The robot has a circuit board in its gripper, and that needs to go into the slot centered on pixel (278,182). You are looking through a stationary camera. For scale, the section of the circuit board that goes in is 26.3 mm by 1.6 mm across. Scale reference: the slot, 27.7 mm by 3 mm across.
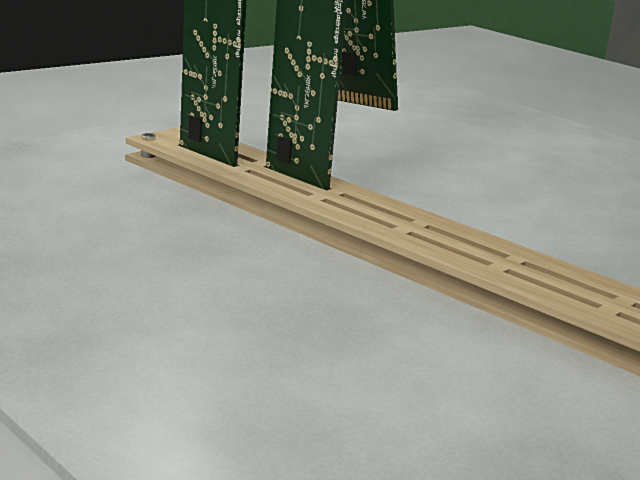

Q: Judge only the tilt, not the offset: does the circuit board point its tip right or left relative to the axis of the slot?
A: Right
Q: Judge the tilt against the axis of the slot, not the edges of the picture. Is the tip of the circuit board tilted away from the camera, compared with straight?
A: Yes
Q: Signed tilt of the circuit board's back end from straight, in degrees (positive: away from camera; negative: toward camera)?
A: -2°
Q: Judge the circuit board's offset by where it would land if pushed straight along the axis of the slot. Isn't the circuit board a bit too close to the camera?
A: No
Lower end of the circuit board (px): (366, 105)
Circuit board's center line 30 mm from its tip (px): (360, 15)
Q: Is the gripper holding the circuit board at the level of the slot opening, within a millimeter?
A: No
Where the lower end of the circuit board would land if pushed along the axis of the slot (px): (360, 156)
